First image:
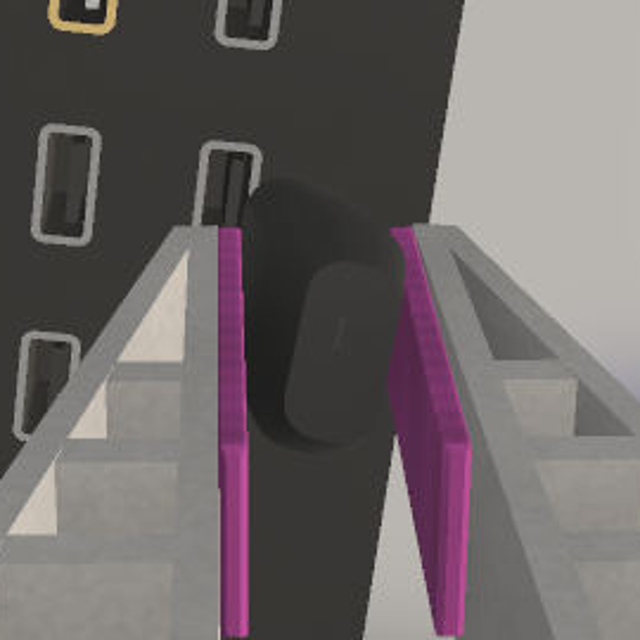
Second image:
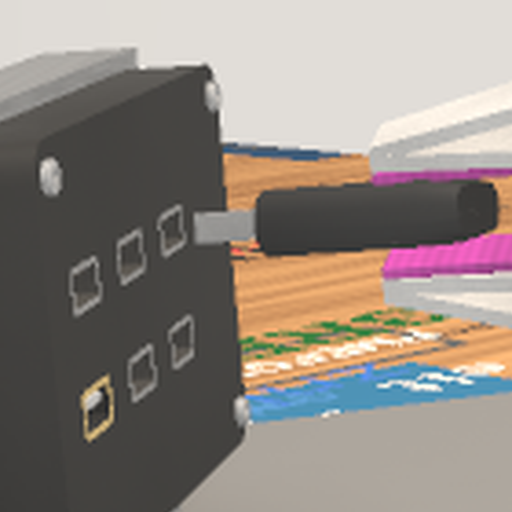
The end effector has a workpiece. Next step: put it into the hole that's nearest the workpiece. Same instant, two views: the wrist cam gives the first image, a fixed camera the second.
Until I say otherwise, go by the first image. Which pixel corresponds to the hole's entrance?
(225, 201)

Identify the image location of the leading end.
(265, 254)

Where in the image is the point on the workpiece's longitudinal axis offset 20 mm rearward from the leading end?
(293, 290)

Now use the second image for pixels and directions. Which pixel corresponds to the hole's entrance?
(130, 256)

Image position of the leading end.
(215, 227)

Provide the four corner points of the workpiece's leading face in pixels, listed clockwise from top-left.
(192, 214), (234, 210), (236, 239), (195, 244)

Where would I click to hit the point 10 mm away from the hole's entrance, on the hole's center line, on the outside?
(194, 253)

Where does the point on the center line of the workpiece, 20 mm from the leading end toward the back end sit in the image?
(330, 218)

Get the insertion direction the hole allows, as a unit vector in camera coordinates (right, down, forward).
[-0.98, 0.05, 0.19]

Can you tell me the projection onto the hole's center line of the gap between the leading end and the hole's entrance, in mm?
14

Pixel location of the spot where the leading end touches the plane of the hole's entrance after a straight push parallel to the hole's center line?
(127, 232)

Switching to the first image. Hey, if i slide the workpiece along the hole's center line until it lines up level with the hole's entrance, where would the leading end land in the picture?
(260, 200)

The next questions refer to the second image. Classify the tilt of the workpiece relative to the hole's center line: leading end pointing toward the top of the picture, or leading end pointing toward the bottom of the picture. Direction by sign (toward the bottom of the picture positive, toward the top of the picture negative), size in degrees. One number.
1

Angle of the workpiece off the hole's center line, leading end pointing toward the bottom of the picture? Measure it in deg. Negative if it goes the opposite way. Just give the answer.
1

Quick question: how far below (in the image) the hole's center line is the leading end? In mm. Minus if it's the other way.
-4

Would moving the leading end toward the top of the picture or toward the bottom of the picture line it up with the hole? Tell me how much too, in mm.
4 mm down

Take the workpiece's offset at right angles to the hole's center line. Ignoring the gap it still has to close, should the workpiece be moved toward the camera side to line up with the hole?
No

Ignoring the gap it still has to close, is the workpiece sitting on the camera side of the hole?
Yes

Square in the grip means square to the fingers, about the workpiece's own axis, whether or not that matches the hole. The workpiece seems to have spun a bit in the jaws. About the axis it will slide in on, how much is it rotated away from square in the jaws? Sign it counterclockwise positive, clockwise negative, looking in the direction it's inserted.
-13°

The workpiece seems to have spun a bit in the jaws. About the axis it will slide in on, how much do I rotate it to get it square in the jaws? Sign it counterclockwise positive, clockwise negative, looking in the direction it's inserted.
13°

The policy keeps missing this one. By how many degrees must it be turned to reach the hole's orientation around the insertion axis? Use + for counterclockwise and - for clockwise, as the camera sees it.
7°

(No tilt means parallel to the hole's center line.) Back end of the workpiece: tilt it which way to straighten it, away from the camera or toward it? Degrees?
Away from the camera, 18°

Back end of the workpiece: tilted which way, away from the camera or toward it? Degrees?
Toward the camera, 18°

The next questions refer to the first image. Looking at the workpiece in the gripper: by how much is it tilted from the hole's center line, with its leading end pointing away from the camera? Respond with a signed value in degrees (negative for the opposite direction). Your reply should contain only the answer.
17

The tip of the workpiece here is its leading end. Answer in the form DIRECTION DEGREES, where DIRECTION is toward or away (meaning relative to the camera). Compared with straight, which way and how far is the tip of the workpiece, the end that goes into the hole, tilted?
away 17
